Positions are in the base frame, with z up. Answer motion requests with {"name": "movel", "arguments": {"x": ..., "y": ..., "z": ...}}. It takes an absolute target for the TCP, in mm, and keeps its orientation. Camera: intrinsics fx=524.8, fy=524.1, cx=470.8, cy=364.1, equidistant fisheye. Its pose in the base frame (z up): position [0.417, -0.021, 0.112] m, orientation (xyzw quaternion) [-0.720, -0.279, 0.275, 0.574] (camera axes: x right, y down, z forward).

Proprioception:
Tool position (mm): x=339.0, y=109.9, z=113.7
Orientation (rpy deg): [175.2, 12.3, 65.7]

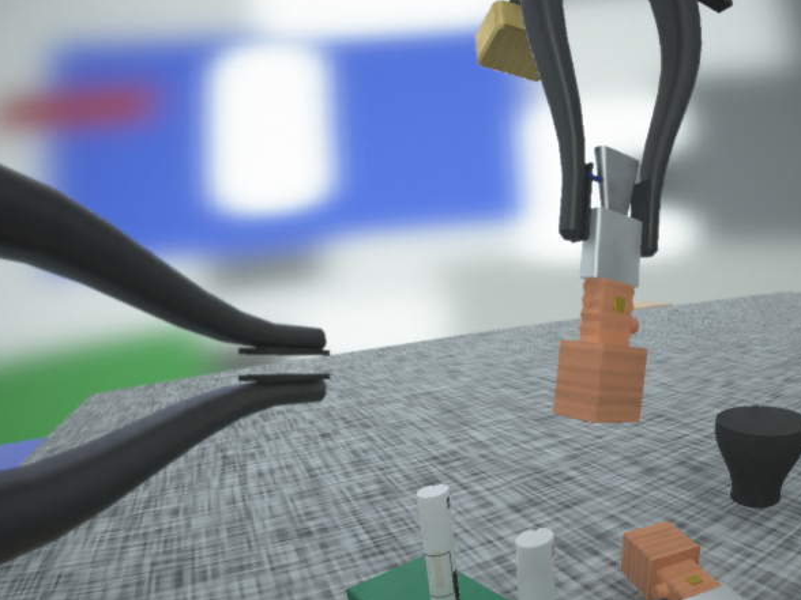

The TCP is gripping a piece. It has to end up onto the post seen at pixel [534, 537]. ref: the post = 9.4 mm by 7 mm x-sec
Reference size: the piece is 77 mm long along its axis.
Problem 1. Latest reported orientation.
[175.2, 12.3, 65.7]

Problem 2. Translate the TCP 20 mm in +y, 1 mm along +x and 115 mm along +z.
{"name": "movel", "arguments": {"x": 340.0, "y": 129.9, "z": 228.7}}
